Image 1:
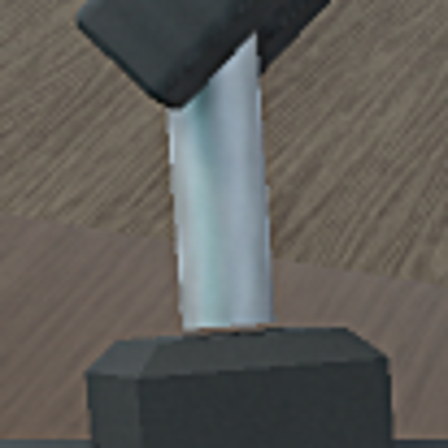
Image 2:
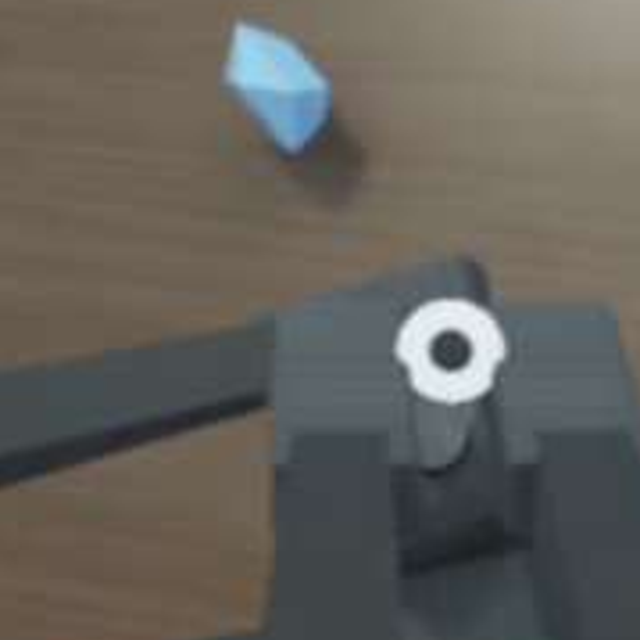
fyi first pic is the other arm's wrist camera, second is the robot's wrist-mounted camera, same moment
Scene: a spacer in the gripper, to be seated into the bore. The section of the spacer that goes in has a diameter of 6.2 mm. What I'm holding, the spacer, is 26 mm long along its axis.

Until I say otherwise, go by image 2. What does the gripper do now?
It's lined up and straight, so guide it straight in.
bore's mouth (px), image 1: (229, 334)
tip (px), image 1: (229, 325)
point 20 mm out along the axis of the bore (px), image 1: (208, 33)
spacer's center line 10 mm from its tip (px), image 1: (218, 176)
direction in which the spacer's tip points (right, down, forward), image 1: [0.08, 0.99, 0.11]
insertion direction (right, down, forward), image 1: [0.08, 0.99, 0.11]
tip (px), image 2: (432, 436)
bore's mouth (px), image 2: (431, 437)
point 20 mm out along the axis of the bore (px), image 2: (445, 375)
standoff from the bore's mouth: 0.6 mm
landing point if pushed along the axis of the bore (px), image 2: (431, 438)
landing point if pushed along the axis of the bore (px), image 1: (229, 334)
